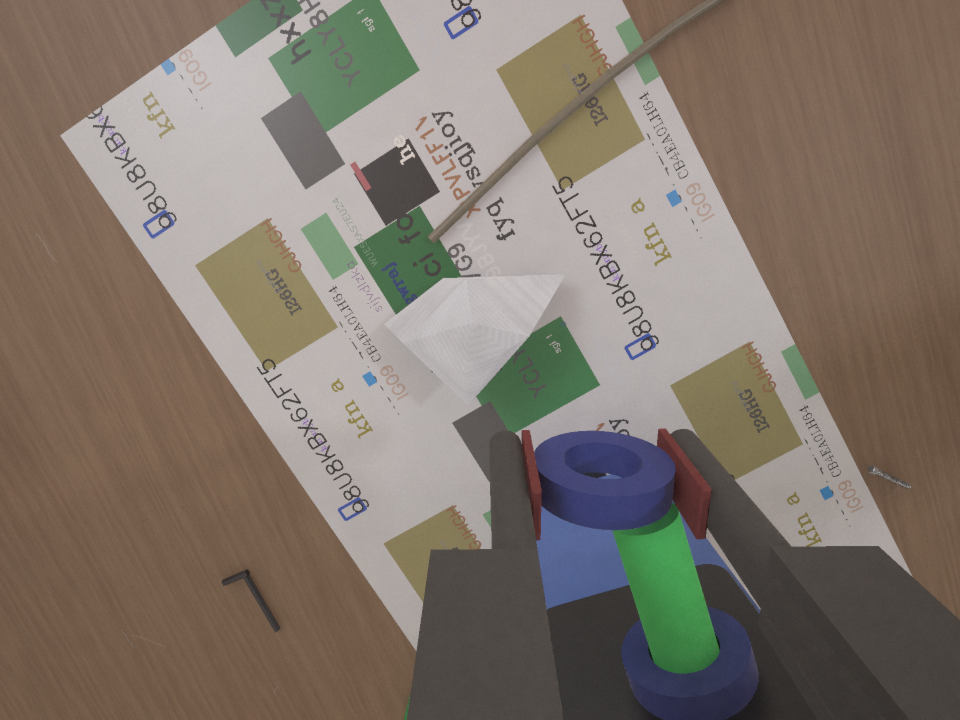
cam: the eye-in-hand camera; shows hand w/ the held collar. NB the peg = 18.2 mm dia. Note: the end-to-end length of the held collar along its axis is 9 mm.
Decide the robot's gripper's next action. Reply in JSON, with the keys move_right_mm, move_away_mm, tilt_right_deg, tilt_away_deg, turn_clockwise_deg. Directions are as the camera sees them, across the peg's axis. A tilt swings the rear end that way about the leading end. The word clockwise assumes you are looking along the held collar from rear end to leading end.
{"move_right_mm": 8.7, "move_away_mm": 5.3, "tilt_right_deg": -18, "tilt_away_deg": 5, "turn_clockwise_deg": 0}
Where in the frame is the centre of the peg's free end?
[643, 516]
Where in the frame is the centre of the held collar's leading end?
[600, 490]
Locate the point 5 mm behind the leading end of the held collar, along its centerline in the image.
[601, 473]
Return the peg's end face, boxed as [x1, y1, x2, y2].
[610, 498, 678, 535]
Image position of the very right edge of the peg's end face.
[677, 507]
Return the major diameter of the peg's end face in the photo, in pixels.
70
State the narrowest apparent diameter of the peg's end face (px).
35
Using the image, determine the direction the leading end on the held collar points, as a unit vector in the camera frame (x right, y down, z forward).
[0.01, 0.95, 0.30]
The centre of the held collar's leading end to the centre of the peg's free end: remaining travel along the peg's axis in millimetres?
12.7 mm
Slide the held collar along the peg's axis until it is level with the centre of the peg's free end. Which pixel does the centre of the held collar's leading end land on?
[614, 534]
